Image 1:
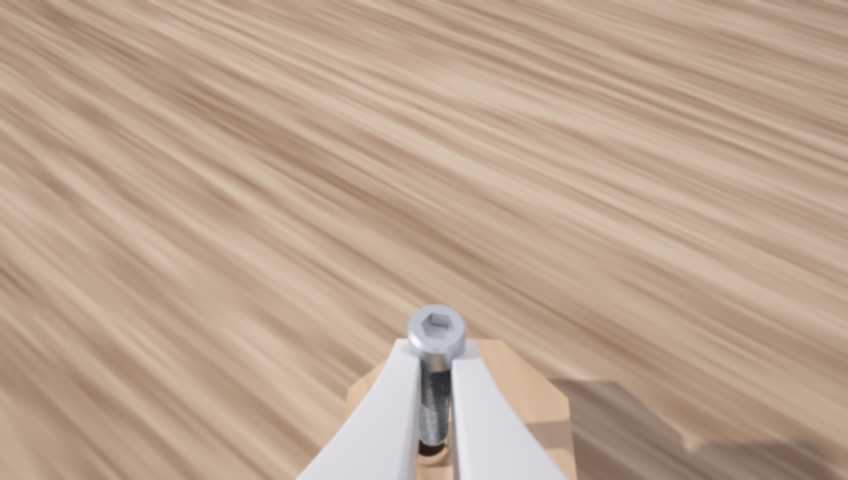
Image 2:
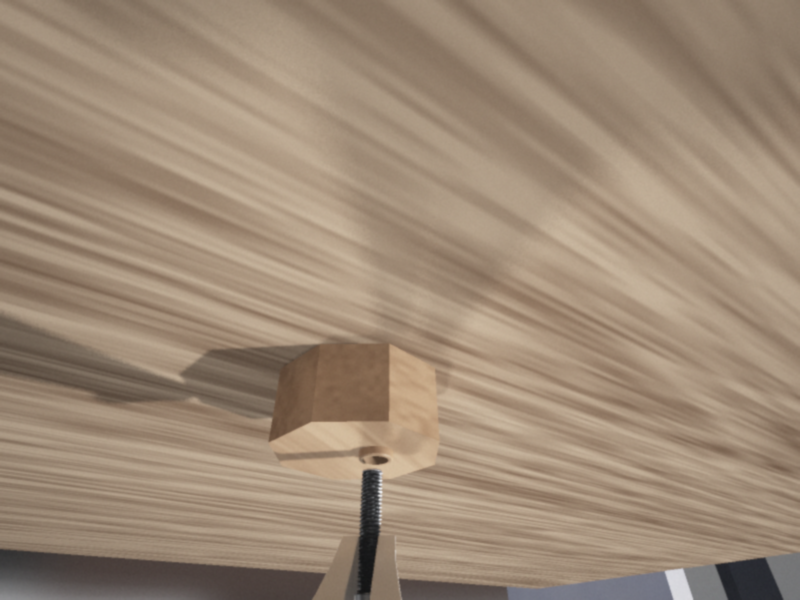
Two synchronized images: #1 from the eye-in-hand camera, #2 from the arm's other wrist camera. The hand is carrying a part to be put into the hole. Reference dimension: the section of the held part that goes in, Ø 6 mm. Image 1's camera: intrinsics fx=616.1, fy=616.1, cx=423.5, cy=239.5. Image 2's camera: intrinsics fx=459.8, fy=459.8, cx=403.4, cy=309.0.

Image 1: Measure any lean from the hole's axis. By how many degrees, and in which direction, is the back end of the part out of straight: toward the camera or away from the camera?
2°, away from the camera

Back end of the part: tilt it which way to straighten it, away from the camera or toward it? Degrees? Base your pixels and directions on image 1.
Toward the camera, 2°

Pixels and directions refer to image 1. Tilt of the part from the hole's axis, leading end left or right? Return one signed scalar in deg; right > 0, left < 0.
-1
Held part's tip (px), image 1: [432, 432]
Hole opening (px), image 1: [428, 438]
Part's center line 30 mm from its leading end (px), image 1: [436, 346]
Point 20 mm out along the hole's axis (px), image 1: [427, 391]
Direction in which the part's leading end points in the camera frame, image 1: [-0.01, 0.69, 0.73]
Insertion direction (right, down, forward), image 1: [0.01, 0.66, 0.75]
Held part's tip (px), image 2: [372, 471]
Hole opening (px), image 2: [375, 460]
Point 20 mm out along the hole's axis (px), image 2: [374, 536]
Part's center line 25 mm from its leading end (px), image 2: [368, 571]
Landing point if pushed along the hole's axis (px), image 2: [372, 460]
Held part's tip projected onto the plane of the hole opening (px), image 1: [432, 438]
